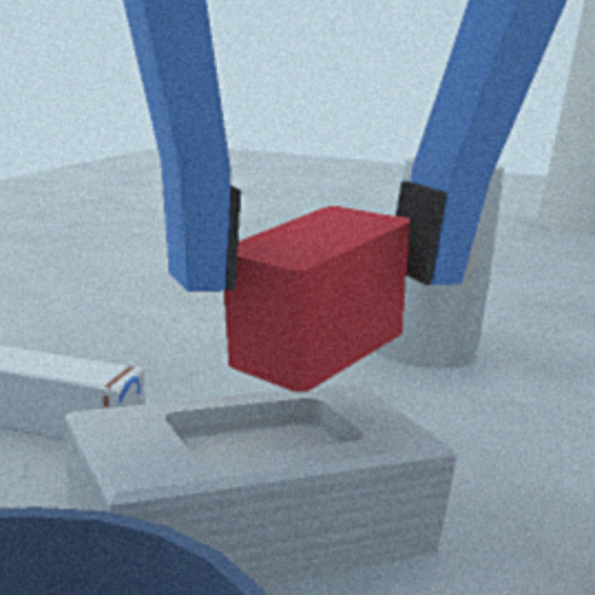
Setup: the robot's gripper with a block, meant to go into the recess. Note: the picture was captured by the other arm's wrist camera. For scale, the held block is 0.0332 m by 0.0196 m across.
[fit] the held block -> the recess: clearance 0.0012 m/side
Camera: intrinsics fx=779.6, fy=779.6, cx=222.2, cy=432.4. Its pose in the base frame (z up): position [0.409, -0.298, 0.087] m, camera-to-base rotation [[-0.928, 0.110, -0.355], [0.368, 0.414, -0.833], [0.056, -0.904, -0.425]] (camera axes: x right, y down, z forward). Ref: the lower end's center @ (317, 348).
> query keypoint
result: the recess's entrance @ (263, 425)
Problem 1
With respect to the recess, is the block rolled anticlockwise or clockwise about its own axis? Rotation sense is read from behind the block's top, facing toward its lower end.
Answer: anticlockwise

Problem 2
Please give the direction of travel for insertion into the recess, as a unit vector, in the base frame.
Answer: [0.00, 0.00, -1.00]

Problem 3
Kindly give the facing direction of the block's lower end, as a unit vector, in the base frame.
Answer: [-0.15, -0.06, -0.99]

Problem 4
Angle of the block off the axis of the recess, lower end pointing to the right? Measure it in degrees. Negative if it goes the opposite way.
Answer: 6

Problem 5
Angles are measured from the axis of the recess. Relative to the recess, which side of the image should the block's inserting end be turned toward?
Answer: Left

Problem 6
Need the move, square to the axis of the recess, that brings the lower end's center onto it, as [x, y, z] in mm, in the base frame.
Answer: [11.2, 1.9, 0.0]

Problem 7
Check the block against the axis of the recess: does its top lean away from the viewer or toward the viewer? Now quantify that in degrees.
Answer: toward, 7 degrees

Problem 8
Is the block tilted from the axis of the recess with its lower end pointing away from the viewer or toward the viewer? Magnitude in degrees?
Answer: away, 7 degrees

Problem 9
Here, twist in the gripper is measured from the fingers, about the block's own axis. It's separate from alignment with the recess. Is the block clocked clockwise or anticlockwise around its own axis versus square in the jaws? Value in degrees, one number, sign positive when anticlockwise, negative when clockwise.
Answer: 29

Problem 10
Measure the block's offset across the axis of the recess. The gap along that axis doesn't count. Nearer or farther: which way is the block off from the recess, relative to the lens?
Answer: Farther

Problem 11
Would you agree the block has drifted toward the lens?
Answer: No
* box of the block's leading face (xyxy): [222, 309, 407, 395]
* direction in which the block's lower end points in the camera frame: [0.07, 0.85, 0.52]
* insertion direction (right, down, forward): [-0.06, 0.90, 0.42]
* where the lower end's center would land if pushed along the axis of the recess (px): (309, 416)
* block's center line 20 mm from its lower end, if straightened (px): (329, 245)
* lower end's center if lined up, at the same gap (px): (269, 355)
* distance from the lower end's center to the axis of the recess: 11 mm
